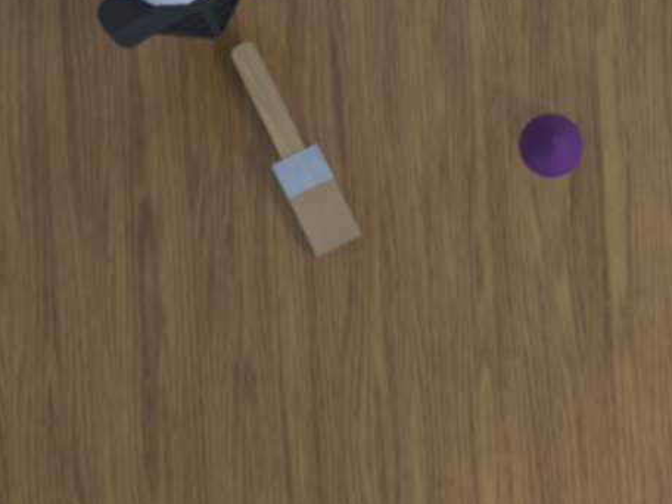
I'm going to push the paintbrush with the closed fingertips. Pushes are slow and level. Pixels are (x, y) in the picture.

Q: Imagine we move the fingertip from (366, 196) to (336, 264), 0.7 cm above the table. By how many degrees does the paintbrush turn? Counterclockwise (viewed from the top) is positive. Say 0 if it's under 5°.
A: -15
